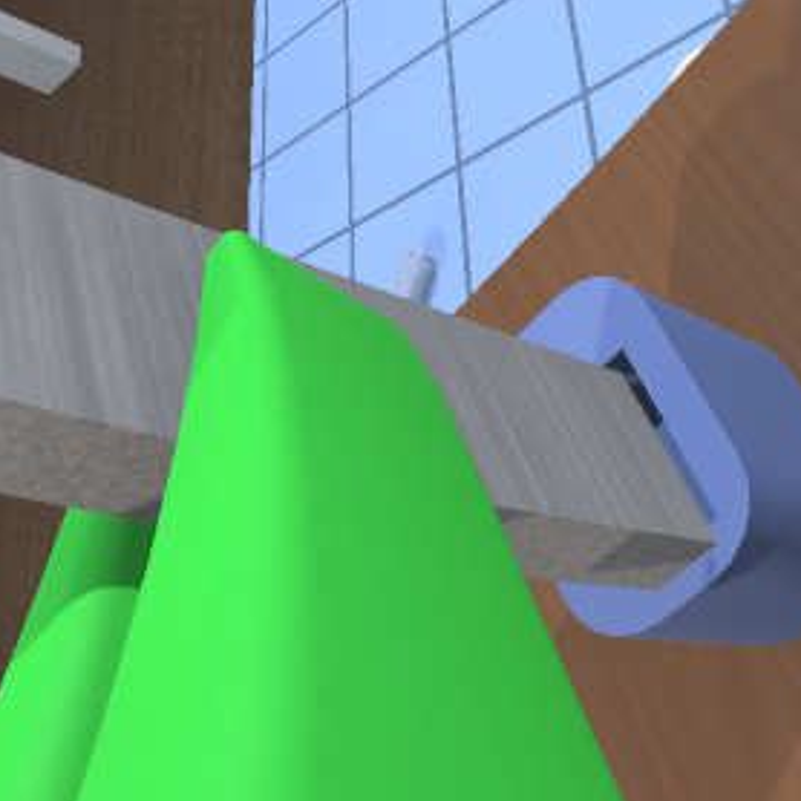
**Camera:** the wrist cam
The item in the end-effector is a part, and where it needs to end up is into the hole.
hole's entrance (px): [637, 455]
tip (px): [640, 478]
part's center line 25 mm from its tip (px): [478, 441]
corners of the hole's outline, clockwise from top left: [565, 401], [622, 347], [718, 517], [651, 570]
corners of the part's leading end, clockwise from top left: [569, 421], [621, 373], [718, 542], [657, 590]
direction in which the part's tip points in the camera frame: [0.75, 0.30, 0.58]
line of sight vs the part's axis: 35°
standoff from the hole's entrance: 2 mm
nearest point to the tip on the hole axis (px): [626, 452]

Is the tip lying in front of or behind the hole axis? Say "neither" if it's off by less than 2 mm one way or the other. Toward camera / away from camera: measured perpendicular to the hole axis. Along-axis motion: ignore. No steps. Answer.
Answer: in front

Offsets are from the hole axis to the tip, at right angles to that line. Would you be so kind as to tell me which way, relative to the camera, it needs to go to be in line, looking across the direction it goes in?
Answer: Away from the camera

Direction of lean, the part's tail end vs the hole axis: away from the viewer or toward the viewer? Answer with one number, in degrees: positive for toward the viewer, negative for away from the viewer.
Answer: 1

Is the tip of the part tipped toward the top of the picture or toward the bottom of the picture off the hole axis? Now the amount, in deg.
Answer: 1° up

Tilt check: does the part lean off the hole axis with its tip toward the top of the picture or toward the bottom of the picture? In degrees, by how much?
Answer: 1° up

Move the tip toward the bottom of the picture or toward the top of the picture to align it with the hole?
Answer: up

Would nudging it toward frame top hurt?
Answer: No
